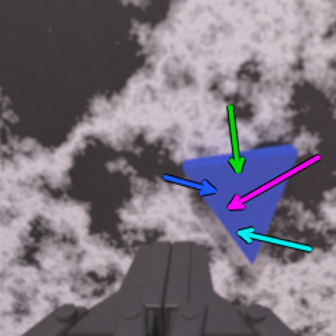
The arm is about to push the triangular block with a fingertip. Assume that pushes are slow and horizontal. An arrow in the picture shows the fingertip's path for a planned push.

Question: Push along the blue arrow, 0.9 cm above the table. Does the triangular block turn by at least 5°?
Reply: Yes
